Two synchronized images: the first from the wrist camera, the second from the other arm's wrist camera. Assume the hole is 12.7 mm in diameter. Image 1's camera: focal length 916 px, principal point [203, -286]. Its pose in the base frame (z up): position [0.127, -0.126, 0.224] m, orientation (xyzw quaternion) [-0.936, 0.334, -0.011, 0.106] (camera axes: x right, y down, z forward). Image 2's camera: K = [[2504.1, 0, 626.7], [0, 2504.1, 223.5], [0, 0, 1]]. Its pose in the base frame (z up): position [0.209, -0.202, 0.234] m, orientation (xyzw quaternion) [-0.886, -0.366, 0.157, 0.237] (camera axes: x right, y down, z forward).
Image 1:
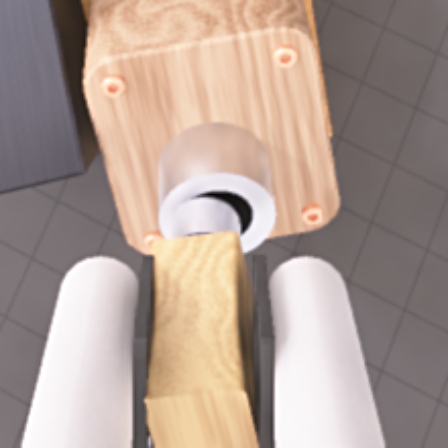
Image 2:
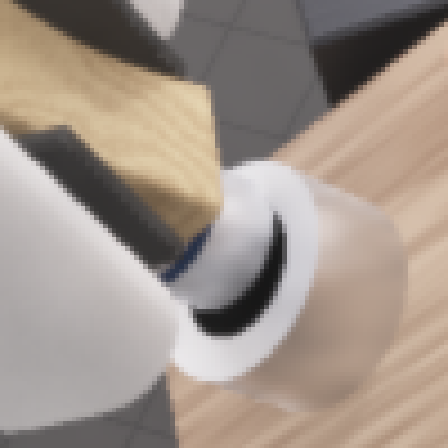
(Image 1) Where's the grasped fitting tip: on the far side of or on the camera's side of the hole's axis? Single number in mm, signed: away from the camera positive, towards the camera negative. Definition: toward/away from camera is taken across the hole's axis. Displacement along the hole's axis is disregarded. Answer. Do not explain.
0.1
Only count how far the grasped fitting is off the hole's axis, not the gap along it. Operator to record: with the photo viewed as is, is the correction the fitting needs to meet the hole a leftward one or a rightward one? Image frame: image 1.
Rightward
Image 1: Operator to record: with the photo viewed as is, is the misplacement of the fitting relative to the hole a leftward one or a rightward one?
Leftward
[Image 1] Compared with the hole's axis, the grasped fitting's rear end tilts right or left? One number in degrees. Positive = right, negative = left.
-3
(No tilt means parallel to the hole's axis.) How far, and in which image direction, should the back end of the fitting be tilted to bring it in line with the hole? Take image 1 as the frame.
3° to the right
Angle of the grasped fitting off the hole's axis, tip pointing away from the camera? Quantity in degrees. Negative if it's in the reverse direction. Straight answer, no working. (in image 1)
-2
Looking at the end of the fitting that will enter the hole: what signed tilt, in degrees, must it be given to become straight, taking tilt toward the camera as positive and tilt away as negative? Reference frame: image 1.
-2°
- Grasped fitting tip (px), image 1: [204, 221]
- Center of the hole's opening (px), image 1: [217, 217]
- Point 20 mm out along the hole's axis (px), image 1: [225, 331]
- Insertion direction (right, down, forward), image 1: [-0.05, -0.36, 0.93]
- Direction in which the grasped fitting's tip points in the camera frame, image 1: [0.00, -0.39, 0.92]
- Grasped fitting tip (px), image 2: [229, 246]
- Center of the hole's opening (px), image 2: [236, 269]
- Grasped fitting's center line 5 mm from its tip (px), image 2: [185, 227]
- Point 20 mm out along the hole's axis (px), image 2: [57, 199]
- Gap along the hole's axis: 0.5 mm
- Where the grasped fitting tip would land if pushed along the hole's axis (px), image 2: [233, 248]
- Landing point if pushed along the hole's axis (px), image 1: [204, 219]
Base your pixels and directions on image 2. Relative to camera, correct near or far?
Near
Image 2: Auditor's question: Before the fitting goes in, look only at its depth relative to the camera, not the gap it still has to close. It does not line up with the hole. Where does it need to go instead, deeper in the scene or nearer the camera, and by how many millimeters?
Nearer the camera, 1.6 mm
